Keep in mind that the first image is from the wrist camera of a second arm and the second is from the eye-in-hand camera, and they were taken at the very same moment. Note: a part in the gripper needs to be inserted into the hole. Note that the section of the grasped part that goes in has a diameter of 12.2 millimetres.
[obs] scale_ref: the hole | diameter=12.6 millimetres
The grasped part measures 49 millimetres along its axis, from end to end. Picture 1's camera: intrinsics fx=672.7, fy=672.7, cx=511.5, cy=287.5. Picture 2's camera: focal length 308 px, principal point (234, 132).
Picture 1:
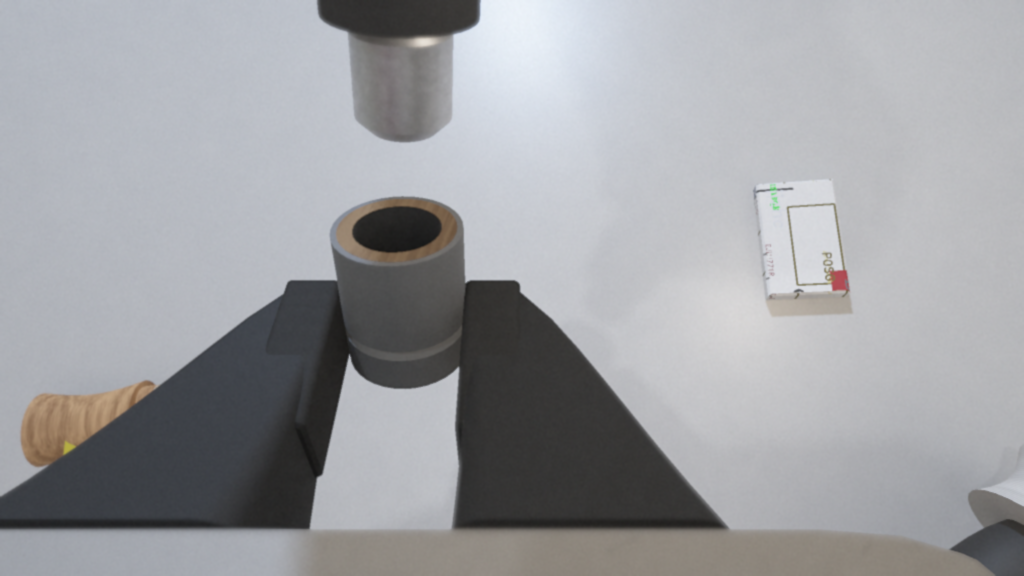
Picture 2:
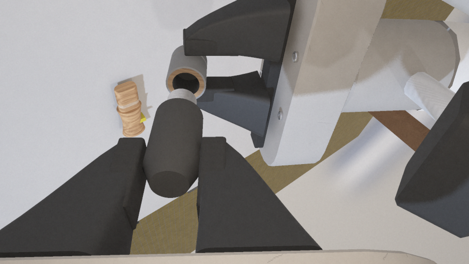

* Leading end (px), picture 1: (404, 128)
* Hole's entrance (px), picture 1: (397, 228)
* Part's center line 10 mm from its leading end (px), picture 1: (401, 49)
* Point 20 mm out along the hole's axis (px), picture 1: (383, 89)
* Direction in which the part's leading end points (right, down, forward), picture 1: [-0.07, 0.80, 0.60]
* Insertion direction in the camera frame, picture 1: [-0.02, 0.80, 0.60]
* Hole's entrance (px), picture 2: (185, 84)
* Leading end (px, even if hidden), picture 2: (182, 99)
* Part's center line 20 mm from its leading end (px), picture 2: (178, 127)
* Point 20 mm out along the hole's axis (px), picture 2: (182, 110)
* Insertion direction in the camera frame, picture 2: [-0.04, -0.65, 0.76]
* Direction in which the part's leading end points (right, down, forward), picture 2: [-0.05, -0.62, 0.79]
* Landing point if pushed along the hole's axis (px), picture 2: (185, 80)
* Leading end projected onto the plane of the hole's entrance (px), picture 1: (412, 227)

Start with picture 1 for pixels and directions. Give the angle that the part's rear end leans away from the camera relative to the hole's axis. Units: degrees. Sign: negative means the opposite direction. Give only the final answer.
-0.8

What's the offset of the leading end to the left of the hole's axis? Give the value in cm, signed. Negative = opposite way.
-0.2

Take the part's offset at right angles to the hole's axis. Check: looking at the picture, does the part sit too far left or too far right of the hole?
Too far right
